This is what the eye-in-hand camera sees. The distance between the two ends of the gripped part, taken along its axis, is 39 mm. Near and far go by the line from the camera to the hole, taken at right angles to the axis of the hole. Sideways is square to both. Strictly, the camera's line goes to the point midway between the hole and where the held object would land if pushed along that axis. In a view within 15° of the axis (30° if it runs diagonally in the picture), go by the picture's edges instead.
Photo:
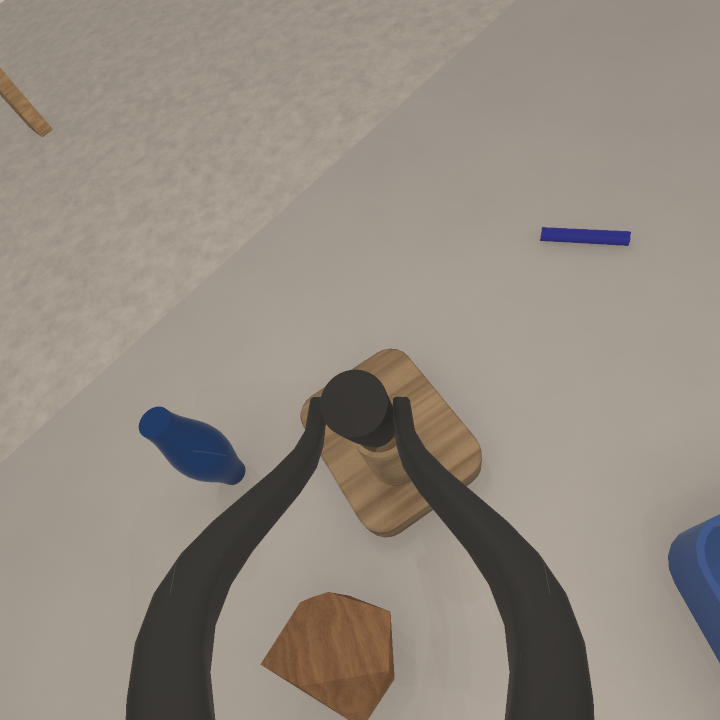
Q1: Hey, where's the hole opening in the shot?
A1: (379,428)

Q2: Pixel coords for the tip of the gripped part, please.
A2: (374,425)

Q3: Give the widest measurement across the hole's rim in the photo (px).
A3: 50 px

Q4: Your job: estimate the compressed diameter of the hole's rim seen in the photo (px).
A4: 46 px

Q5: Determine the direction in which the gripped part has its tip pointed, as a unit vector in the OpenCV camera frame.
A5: [0.18, 0.29, 0.94]

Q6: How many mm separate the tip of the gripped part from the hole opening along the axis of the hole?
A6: 12 mm

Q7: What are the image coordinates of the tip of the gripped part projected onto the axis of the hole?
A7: (374,416)

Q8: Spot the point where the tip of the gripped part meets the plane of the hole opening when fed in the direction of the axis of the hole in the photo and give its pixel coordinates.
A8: (380,436)

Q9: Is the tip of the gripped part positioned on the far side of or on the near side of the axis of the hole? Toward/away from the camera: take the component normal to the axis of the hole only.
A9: Near side

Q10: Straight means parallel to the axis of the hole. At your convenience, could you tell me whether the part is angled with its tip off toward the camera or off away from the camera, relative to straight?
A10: Away

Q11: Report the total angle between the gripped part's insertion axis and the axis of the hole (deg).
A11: 11.6°
